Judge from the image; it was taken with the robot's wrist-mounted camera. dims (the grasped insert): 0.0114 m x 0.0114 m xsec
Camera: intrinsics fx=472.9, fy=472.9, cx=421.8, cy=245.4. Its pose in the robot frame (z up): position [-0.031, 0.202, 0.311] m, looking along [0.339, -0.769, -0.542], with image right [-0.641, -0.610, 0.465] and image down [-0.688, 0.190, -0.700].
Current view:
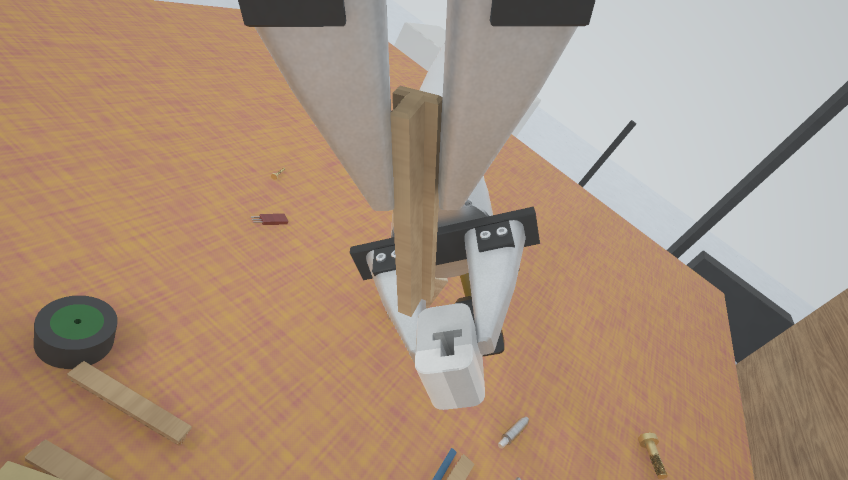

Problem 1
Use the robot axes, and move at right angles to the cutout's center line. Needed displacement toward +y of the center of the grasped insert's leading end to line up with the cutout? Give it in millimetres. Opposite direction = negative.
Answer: -5.6
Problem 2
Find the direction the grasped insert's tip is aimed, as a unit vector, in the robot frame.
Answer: [-0.20, -0.44, -0.88]
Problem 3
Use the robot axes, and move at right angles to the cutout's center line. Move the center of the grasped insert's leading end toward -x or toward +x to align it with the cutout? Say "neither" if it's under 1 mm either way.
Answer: neither
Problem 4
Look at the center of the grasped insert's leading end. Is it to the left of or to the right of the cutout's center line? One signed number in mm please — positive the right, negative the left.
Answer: -6.5
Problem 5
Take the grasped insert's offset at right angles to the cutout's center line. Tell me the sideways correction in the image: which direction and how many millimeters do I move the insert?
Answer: Right, 6.5 mm
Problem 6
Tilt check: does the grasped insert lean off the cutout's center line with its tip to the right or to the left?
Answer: Left
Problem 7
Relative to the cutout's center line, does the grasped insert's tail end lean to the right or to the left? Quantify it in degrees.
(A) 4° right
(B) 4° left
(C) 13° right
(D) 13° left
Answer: C
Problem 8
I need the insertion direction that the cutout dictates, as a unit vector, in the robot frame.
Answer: [-0.47, -0.50, -0.73]
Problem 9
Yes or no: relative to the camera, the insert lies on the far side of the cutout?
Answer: No
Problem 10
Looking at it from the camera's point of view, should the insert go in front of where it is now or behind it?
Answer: behind
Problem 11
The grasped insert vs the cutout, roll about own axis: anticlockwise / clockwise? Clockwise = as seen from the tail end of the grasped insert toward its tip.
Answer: Clockwise
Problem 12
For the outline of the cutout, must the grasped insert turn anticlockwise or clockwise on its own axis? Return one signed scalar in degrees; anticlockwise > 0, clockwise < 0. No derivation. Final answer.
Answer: +23
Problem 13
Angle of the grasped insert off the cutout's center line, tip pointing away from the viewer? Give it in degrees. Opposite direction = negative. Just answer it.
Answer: +12
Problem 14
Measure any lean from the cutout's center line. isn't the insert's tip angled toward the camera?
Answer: no
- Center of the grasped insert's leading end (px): (412, 303)
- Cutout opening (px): (447, 343)
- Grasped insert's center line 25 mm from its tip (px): (411, 255)
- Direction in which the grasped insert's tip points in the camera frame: [-0.01, 0.67, 0.74]
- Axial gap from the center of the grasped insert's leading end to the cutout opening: 29.2 mm
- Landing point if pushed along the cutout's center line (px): (433, 354)
